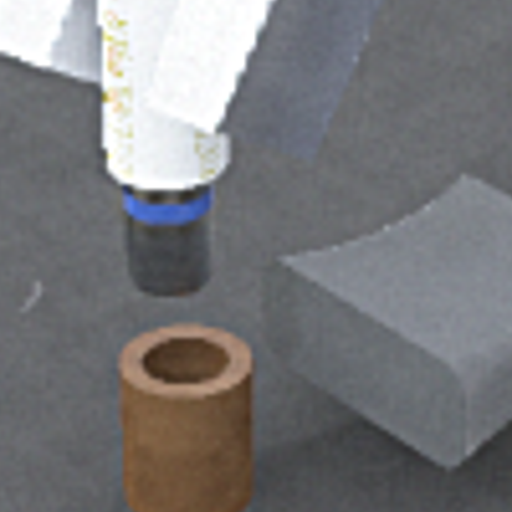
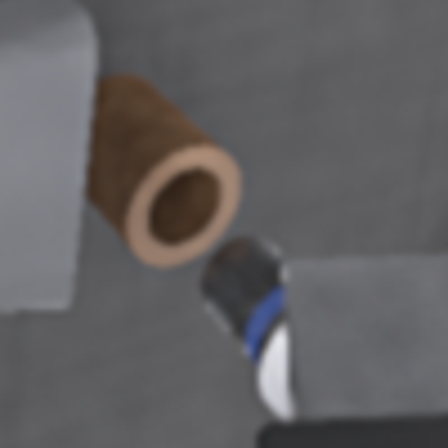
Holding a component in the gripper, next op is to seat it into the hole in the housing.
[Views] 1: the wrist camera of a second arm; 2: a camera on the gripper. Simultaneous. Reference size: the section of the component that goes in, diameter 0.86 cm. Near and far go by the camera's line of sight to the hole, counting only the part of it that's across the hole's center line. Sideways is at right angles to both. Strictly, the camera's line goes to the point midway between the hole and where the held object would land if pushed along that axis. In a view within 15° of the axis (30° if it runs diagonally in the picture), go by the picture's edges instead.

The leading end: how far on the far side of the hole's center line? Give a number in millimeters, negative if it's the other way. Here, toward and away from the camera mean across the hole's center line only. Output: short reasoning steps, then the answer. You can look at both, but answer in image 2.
Image 2: leading end at [233, 270], hole at [185, 206]
Image 1: leading end at [170, 277], hole at [185, 360]
Let g be the gap along the axis, d the offset away from image 2's camera, and s the offset to the right in image 2
s ≈ -1.0 mm
In image 2 it looks 7.5 mm out along the axis: 0.72 g + 0.69 d = 7.5
In image 1 it looks -1.2 mm across the axis (right is positive): -0.98 d - 0.19 s = -1.2
Solving: g = 9.1 mm, d = 1.4 mm
=> 1.4
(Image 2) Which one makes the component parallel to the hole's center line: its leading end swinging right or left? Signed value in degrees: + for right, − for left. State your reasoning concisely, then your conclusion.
Leading end at [233, 270]
10 mm back along its center line: [292, 331]
If it were straight, that would be at [292, 331]
The difference has a component of 0.0 px left
At about 11.2 px/mm, that's 0.0 / 11.2 = 0.0 mm
Its tail end leans asin(0.0 / 10) = 0° that way
=> 0
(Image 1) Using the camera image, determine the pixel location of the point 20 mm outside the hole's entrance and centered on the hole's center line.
[180, 187]
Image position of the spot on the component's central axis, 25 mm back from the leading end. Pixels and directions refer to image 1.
[164, 52]
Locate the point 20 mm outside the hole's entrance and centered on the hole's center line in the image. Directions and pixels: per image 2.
[298, 322]
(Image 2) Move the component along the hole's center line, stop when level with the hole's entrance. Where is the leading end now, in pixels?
[185, 221]
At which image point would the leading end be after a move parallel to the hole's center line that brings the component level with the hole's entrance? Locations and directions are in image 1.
[173, 354]
